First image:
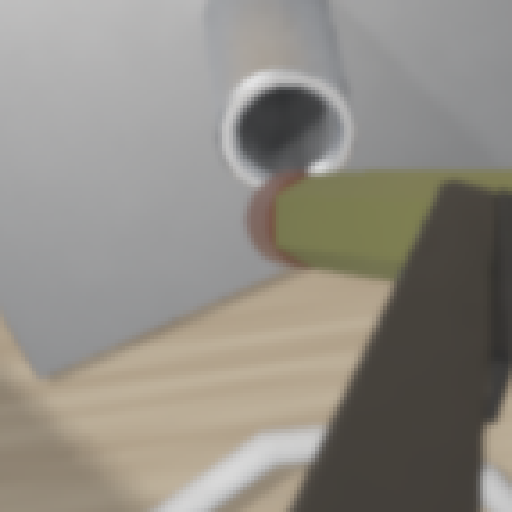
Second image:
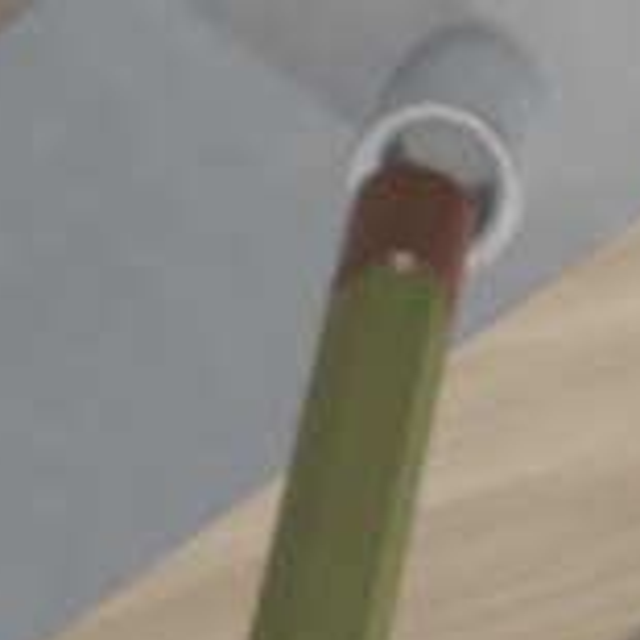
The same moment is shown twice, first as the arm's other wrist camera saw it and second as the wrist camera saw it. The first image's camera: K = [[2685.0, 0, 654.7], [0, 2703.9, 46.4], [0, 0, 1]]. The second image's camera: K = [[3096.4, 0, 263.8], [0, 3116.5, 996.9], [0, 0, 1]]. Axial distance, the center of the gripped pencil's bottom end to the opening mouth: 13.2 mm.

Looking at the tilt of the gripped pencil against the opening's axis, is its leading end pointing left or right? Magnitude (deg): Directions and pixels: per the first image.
12° left
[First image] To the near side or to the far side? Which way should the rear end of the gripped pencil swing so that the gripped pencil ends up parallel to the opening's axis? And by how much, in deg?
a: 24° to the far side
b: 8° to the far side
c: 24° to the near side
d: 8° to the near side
a
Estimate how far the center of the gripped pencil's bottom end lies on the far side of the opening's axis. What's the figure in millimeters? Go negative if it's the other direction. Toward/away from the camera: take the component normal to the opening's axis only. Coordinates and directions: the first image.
2.1
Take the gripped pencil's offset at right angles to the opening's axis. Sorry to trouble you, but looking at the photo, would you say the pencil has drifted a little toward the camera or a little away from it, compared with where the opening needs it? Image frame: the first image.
away
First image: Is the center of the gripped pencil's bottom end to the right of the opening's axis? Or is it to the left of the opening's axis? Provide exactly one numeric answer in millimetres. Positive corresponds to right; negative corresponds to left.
-1.0
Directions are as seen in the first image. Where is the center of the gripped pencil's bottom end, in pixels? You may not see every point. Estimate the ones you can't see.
[290, 219]
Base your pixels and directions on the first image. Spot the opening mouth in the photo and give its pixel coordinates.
[287, 134]
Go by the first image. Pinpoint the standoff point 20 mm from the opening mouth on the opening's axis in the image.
[304, 231]
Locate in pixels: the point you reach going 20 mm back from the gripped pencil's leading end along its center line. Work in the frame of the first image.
[342, 222]
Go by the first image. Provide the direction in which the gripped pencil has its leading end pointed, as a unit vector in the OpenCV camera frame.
[-0.34, 0.05, 0.94]
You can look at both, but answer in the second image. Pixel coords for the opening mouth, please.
[431, 191]
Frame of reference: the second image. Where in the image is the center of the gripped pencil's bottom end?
[414, 203]
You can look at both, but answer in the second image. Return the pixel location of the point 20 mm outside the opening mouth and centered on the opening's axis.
[400, 261]
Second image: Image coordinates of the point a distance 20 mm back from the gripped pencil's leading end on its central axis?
[369, 408]
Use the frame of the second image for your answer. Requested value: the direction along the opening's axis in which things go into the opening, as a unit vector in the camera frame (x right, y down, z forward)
[0.15, -0.46, 0.88]
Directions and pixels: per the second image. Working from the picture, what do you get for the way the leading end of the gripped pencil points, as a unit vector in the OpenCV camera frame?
[0.17, -0.81, 0.57]
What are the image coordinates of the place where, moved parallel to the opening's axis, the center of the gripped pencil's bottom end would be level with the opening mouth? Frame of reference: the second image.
[434, 159]
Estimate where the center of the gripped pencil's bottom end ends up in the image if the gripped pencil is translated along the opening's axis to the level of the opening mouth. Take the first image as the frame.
[280, 155]
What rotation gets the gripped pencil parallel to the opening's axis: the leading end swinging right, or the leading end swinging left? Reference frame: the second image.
left
